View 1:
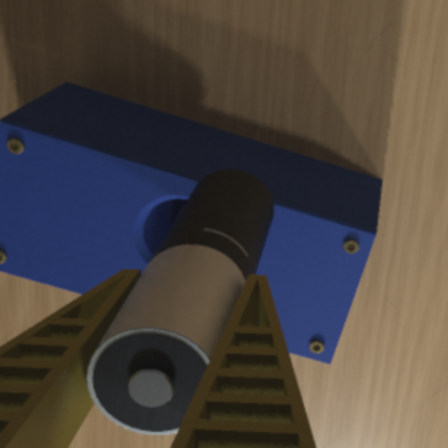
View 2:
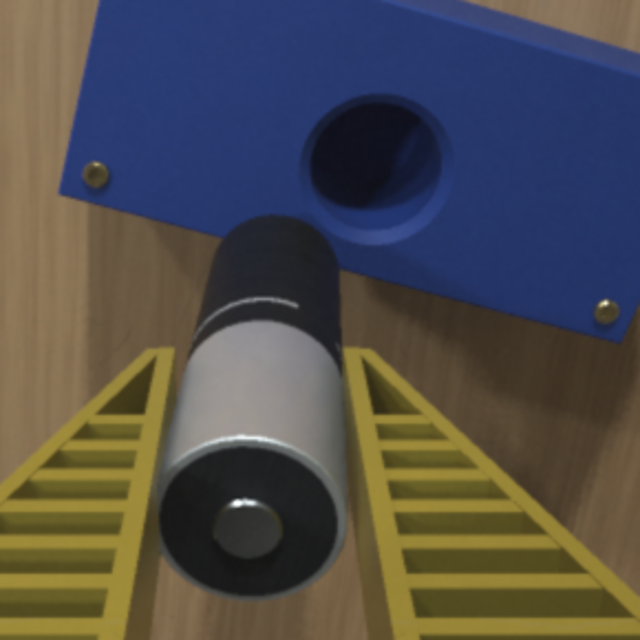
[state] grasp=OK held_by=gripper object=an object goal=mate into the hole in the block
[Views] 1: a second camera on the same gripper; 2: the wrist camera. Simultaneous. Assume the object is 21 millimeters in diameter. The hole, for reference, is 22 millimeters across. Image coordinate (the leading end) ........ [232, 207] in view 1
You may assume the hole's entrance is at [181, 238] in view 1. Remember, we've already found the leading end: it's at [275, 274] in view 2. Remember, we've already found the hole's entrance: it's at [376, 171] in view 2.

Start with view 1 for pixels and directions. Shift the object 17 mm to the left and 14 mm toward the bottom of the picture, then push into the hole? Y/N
No. Swing the object's tail end 3.1° to the left, pivoting on its leading end. Then make that move, and slide it straight in.
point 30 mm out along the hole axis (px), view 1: [141, 297]
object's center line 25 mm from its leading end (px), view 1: [211, 253]
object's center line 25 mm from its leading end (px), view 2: [267, 340]
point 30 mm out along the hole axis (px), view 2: [397, 231]
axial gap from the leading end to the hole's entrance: 10 mm
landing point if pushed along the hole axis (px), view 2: [274, 254]
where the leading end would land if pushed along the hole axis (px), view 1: [241, 192]
